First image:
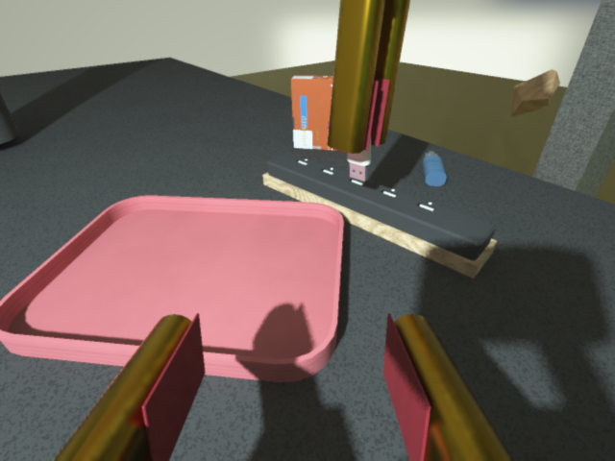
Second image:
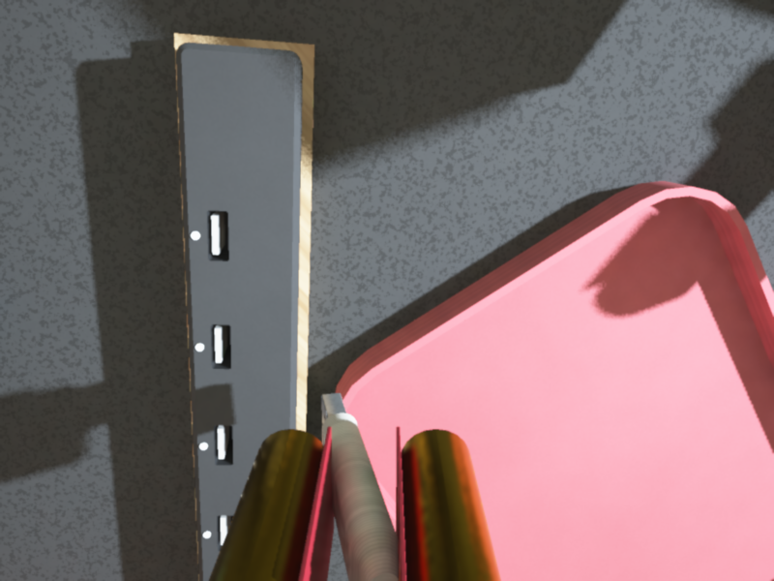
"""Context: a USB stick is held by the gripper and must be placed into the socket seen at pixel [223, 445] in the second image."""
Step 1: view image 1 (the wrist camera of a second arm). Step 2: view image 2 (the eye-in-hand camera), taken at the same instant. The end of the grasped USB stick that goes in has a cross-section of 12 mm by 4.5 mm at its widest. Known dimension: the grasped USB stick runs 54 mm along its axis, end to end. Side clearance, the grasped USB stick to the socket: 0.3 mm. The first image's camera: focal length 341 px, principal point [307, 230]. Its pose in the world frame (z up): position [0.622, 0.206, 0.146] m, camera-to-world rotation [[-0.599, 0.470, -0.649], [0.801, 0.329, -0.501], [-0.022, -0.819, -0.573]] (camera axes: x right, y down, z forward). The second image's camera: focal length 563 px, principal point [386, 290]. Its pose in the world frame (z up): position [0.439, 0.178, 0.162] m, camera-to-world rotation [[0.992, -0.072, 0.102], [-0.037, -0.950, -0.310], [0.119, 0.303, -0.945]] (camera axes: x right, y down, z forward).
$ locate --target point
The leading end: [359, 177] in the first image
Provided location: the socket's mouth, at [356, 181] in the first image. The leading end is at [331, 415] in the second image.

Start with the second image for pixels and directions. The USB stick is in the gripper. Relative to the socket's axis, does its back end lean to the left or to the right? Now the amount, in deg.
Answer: right, 7°

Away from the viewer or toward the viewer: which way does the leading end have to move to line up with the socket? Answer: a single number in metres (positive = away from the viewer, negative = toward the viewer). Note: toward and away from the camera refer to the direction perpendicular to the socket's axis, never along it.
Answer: 0.024

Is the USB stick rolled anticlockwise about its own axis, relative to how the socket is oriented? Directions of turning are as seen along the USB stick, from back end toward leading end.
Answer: yes

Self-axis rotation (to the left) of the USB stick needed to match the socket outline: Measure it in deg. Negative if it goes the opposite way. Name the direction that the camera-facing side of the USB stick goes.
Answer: -4
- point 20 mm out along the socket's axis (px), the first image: [358, 157]
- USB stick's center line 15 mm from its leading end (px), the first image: [358, 157]
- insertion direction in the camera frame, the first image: [0.02, 0.82, 0.57]
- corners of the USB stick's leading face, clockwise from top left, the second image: [321, 394], [340, 392], [341, 436], [322, 439]
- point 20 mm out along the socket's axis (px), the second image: [210, 492]
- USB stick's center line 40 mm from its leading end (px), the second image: [365, 534]
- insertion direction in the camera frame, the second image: [-0.12, -0.30, 0.95]
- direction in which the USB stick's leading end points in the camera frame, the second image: [-0.24, -0.30, 0.92]
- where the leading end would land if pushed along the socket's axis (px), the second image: [329, 376]
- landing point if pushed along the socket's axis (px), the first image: [357, 204]

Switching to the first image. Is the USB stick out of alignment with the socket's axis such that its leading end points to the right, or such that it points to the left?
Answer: right
